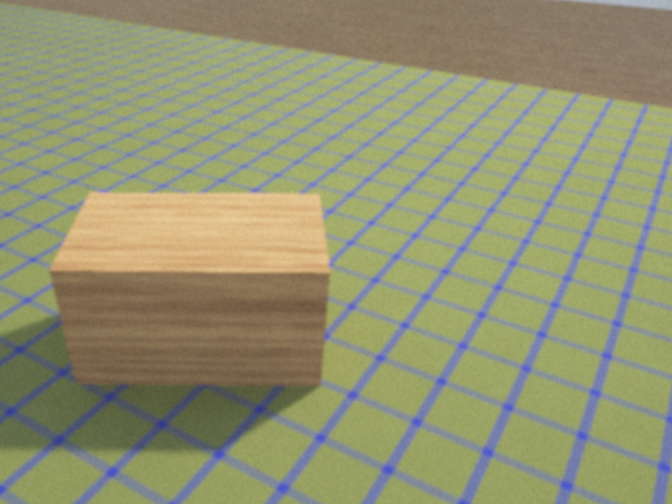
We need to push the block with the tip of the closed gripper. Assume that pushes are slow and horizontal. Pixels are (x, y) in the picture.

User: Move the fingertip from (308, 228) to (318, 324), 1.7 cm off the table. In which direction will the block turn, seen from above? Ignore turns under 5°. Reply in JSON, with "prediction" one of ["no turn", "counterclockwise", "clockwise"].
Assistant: {"prediction": "clockwise"}
